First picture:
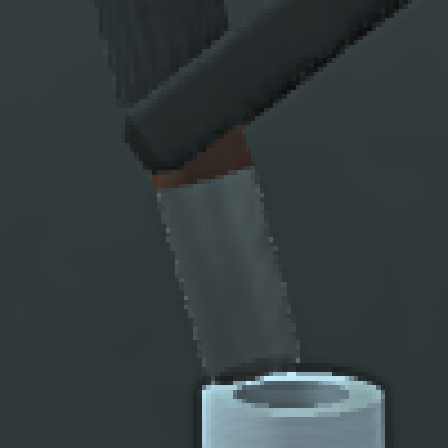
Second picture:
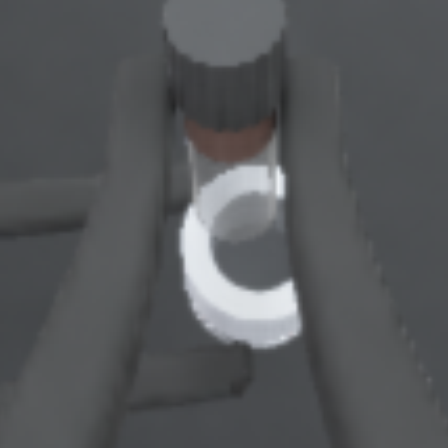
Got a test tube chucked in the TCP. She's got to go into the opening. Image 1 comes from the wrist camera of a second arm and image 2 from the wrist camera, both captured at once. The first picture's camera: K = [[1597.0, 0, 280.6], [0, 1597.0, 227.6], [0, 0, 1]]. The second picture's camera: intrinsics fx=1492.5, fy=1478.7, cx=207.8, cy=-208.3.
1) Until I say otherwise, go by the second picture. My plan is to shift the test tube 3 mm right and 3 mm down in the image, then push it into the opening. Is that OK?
Not yet. Tilt the test tube's tail end 14.3° down in the image, pivoting on its tip. Then make that move, and push it straight in.

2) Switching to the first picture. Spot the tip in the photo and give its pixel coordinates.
[255, 369]

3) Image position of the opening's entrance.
[291, 393]

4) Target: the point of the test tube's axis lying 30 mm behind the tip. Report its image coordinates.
[173, 61]

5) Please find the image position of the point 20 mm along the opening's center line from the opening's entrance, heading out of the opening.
[292, 187]

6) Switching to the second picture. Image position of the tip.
[235, 206]

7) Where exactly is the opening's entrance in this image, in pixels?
[258, 240]

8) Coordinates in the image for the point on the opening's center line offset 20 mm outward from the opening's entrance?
[262, 201]

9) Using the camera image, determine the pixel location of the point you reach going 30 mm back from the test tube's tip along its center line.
[227, 65]

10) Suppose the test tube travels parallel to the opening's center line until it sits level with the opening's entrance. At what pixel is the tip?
[235, 212]

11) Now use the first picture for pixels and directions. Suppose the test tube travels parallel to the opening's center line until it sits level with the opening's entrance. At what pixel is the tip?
[255, 398]

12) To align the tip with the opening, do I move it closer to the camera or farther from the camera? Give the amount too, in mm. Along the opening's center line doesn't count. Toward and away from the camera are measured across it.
farther, 2 mm

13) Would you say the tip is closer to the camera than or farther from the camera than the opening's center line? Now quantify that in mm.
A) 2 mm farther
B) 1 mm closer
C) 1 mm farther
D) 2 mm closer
D
